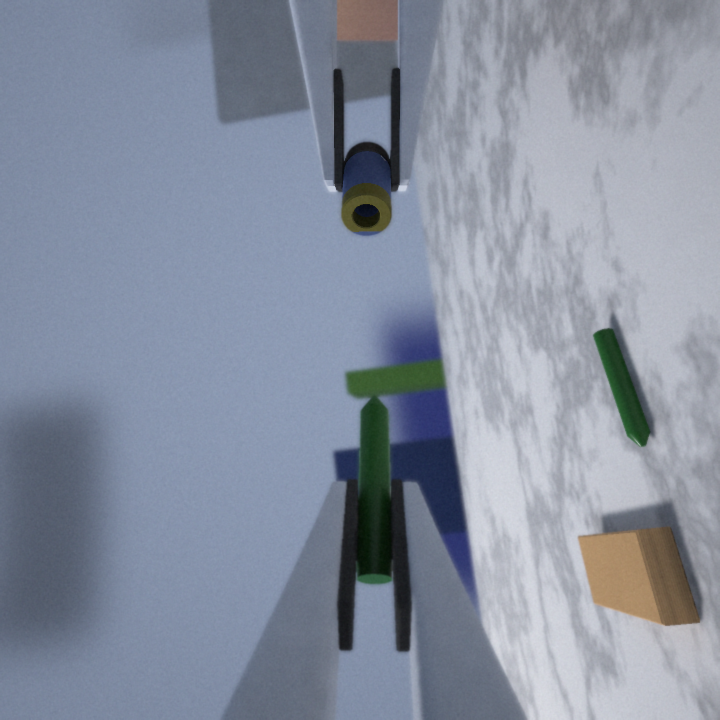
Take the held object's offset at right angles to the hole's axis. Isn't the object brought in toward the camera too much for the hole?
No

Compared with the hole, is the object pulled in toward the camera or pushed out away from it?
Pushed out

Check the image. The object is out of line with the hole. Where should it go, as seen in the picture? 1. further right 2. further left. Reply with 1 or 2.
2

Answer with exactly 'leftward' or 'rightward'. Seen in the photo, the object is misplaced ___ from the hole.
rightward

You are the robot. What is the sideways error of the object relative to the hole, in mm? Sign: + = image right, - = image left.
+2.2 mm
